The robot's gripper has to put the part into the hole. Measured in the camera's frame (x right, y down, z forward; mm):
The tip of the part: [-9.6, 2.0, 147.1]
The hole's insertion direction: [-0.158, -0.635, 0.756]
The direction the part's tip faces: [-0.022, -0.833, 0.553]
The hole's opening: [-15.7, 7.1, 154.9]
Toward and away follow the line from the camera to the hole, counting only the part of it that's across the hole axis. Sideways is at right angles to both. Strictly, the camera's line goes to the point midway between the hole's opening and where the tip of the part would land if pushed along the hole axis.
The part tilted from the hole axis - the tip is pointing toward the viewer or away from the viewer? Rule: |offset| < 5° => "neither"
toward

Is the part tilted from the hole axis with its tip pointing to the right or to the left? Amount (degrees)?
right, 8.3°

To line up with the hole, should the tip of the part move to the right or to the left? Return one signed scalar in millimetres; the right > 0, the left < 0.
-6

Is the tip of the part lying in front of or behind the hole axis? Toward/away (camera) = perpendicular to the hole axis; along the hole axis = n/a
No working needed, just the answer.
in front
